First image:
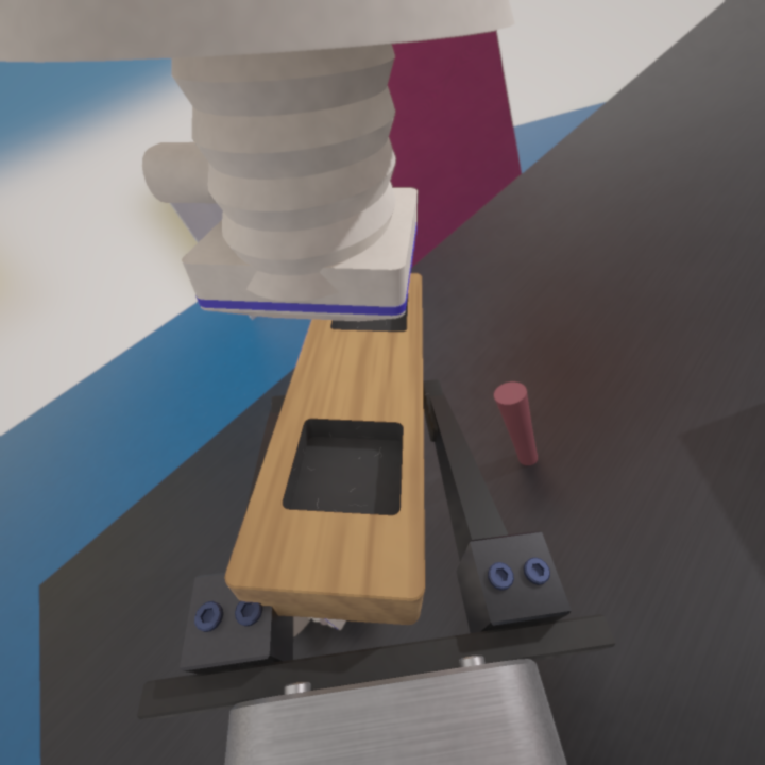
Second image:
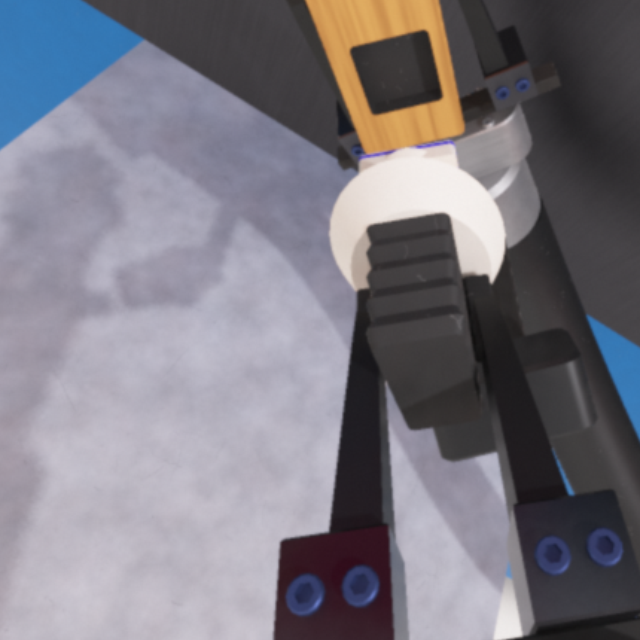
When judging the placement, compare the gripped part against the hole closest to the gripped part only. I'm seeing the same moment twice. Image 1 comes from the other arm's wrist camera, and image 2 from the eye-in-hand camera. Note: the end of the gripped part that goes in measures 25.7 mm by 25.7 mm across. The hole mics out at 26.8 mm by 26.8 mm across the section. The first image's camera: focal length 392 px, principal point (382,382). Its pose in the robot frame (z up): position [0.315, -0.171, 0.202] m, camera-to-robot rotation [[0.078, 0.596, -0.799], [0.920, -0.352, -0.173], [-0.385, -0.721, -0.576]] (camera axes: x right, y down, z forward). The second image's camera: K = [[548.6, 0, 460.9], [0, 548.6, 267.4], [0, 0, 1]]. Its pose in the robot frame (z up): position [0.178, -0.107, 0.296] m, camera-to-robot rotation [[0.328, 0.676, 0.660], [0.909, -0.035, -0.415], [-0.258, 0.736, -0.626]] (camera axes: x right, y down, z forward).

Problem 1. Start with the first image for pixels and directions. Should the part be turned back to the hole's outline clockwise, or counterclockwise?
counterclockwise

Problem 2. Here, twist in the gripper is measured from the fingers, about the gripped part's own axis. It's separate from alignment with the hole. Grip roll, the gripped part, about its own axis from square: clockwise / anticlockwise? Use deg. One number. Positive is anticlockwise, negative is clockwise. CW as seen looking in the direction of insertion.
6

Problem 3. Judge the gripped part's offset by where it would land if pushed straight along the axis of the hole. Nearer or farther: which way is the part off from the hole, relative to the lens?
Nearer

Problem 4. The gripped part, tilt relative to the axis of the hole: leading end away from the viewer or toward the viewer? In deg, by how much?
0°
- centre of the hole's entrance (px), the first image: (347,461)
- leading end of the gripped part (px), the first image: (326,292)
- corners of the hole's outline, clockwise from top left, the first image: (305,417), (403,422), (400,516), (279,509)
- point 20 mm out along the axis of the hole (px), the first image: (341,406)
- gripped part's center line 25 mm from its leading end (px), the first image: (295,88)
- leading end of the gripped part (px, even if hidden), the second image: (413,172)
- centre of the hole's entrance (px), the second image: (398,74)
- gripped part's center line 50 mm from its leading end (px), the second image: (426,312)
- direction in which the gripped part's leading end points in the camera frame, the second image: [-0.11, -0.76, 0.65]
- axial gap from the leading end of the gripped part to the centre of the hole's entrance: 48.9 mm
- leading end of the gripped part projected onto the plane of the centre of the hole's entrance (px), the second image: (402,82)
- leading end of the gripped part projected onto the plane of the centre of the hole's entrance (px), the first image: (348,473)

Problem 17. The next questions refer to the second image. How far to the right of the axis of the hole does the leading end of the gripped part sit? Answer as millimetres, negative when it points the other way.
1.0

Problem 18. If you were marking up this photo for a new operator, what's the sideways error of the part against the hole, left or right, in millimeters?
Right, 1.0 mm
